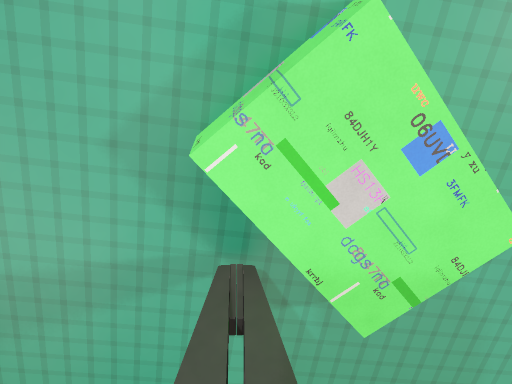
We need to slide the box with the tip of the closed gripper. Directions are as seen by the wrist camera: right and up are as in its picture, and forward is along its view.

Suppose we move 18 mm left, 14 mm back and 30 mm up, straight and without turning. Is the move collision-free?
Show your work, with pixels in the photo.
Path of the gripper's tip: (236, 272) to (183, 198)
Height above the table: 9 mm to 9 mm
Nothing is in the way.
Answer: Yes

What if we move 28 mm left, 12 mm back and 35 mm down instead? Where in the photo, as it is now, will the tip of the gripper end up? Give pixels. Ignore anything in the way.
(157, 373)
